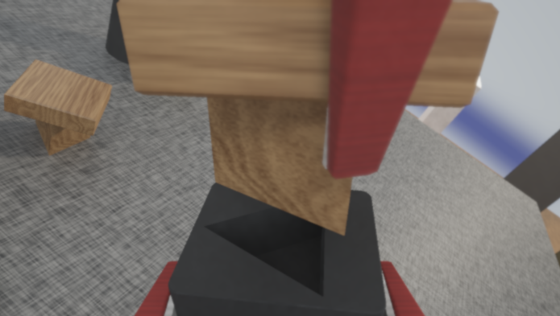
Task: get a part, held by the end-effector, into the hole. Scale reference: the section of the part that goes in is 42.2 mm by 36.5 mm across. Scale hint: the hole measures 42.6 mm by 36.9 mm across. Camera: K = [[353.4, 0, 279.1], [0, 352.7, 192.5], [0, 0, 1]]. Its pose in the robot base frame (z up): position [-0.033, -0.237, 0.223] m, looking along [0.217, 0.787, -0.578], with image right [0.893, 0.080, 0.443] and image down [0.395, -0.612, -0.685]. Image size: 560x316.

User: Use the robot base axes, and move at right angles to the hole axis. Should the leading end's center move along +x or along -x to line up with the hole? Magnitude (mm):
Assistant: 3.2 mm -x
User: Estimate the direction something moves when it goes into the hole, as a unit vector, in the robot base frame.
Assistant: [0.44, 0.00, -0.90]
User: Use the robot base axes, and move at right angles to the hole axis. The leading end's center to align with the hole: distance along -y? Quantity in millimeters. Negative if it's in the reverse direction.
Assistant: 5.9
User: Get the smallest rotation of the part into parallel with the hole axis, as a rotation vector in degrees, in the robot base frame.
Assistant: [5, 0, 3]
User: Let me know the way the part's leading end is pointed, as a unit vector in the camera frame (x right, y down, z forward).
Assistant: [-0.01, 0.85, 0.53]
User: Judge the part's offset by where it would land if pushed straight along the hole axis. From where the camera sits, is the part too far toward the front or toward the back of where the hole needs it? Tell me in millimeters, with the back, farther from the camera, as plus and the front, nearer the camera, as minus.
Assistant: +5.8 mm
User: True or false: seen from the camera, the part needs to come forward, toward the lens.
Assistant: True
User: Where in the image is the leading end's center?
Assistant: [297, 186]
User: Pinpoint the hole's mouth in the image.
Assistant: [283, 233]
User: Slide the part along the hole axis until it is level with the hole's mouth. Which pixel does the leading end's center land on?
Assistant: [296, 220]
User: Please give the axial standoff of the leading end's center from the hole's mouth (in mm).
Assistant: 13.1
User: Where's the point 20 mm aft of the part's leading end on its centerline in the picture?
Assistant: [300, 121]
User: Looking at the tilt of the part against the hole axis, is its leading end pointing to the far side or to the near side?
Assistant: near side
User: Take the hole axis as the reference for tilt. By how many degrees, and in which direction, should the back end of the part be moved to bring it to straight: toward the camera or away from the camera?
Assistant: 6°, toward the camera
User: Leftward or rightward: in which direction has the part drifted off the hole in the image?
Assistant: Rightward
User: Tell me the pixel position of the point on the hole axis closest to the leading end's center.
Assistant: [283, 199]
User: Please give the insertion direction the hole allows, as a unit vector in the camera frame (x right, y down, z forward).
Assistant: [0.00, 0.79, 0.61]
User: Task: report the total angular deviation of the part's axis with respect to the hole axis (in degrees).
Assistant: 6
